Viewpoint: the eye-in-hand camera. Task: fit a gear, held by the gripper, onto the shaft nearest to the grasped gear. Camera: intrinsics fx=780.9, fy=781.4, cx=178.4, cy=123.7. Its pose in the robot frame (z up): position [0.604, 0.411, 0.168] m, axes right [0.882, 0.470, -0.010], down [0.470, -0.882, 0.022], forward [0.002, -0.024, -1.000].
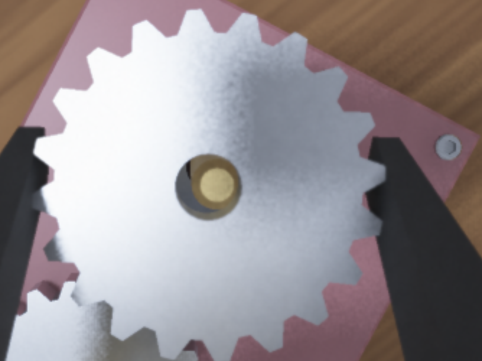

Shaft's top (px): (217, 185)
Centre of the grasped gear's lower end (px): (206, 181)
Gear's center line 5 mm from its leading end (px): (207, 184)
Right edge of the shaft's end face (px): (233, 185)
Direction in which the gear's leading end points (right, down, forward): [0.01, -0.02, 1.00]
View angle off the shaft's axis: 6°
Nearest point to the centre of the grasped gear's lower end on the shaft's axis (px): (217, 185)
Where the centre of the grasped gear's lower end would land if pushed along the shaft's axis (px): (206, 181)
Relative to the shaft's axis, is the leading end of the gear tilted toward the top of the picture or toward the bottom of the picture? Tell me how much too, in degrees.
0°
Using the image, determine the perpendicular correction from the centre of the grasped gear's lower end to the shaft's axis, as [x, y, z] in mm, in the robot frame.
[1.7, 0.3, 0.0]
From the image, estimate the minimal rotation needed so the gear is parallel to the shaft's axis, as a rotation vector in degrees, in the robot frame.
[0, 0, 0]
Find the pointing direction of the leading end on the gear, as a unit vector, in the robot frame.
[0.00, 0.00, -1.00]
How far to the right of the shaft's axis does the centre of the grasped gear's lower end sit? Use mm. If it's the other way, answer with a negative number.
-1.6
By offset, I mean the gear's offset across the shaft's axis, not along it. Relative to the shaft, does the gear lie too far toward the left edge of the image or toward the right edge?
It lies too far toward the left edge.
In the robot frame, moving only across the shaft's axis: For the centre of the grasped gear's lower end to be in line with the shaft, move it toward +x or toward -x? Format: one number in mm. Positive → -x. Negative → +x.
-1.7
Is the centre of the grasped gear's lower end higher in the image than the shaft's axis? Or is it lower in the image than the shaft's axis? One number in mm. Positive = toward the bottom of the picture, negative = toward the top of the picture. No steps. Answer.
-0.6
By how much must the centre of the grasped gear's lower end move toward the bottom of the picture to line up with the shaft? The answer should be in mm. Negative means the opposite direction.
0.6
